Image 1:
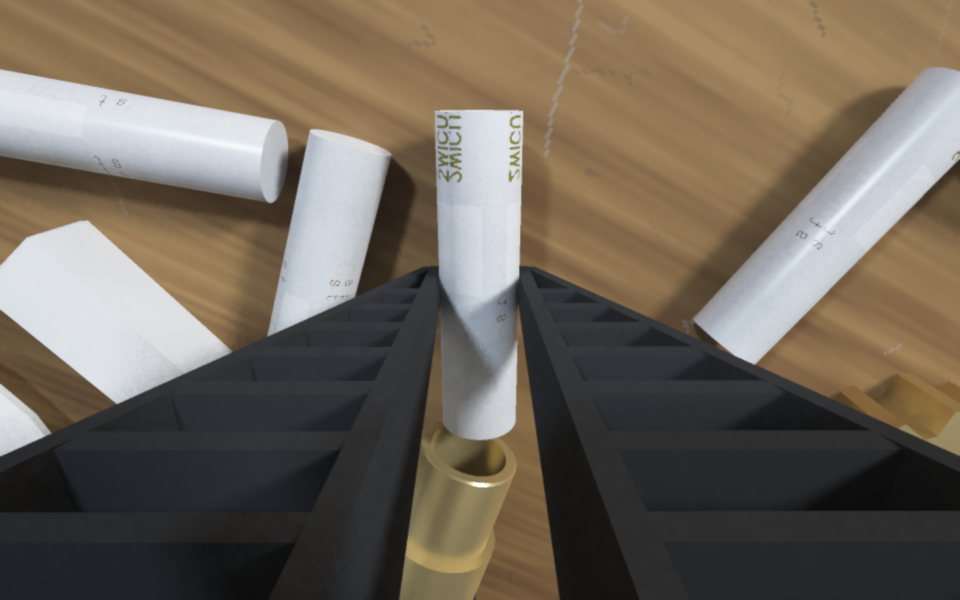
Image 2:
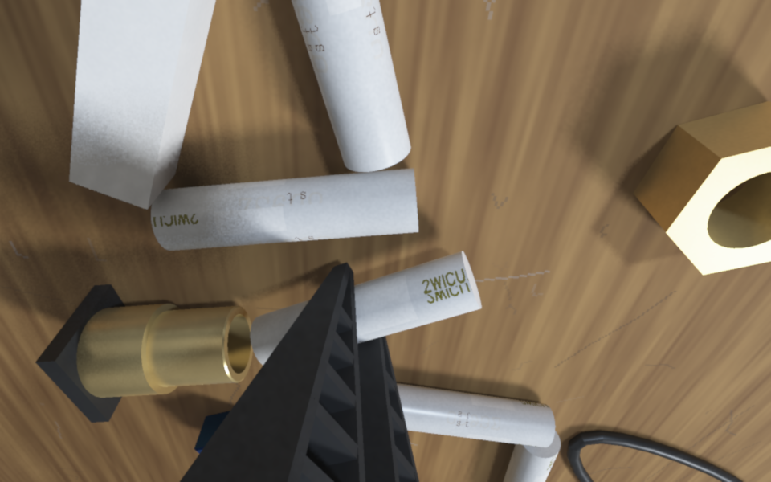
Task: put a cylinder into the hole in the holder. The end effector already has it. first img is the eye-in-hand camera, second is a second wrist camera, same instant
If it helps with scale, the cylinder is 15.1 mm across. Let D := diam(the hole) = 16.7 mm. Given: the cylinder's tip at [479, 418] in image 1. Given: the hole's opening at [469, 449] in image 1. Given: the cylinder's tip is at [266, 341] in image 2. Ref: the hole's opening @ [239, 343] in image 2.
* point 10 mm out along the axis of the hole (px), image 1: [483, 410]
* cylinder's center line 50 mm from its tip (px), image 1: [478, 175]
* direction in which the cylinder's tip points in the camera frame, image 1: [0.00, 0.94, 0.34]
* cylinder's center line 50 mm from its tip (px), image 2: [431, 291]
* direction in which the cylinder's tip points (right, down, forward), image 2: [-0.92, 0.31, 0.25]
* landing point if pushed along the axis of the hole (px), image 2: [239, 342]
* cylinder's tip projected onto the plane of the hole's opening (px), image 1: [468, 449]

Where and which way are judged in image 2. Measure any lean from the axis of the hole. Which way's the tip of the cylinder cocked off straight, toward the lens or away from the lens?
Away

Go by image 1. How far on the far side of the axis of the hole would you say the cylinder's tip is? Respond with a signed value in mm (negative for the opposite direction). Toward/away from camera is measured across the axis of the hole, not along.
-0.1
